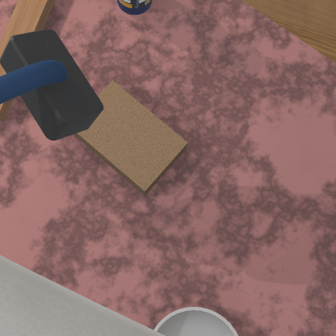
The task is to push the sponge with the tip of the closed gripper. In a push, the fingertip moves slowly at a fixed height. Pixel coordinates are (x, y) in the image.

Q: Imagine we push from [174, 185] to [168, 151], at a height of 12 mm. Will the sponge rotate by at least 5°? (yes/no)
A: yes
